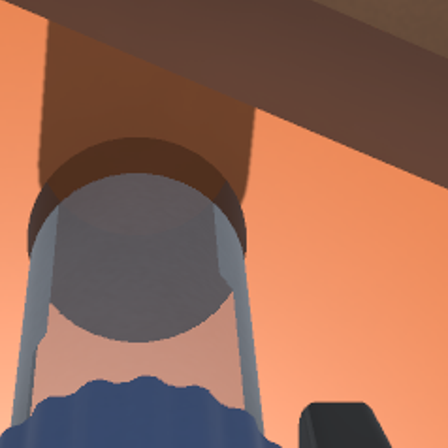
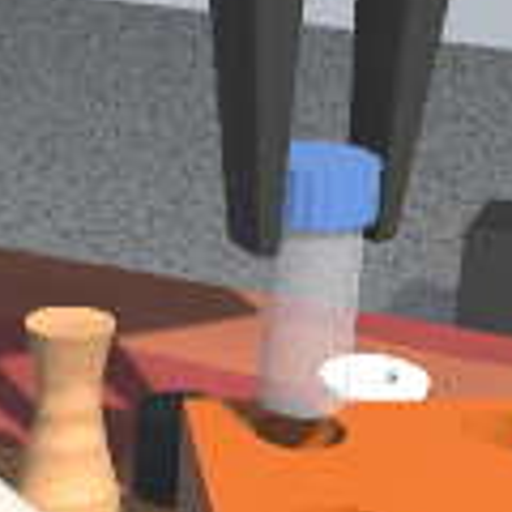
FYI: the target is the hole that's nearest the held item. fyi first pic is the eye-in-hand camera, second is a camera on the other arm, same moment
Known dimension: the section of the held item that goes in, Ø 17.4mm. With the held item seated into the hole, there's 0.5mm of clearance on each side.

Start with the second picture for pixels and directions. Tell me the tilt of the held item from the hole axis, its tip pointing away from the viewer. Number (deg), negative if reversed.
0

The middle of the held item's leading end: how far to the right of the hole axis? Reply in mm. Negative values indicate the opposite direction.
0.0

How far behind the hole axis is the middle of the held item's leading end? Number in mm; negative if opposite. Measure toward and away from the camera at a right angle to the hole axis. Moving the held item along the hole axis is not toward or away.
0.0
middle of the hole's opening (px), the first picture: [136, 240]
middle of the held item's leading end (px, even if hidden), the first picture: [137, 269]
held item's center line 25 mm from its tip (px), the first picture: [136, 427]
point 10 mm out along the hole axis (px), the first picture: [137, 294]
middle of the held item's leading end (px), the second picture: [301, 403]
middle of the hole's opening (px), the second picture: [299, 429]
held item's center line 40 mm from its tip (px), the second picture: [317, 203]
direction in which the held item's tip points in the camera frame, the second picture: [-0.05, 0.93, 0.37]
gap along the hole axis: 5.5 mm
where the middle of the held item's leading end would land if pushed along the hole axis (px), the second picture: [299, 429]
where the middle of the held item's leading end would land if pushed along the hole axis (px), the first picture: [137, 240]

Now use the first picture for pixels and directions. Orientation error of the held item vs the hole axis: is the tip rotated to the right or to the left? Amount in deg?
0°
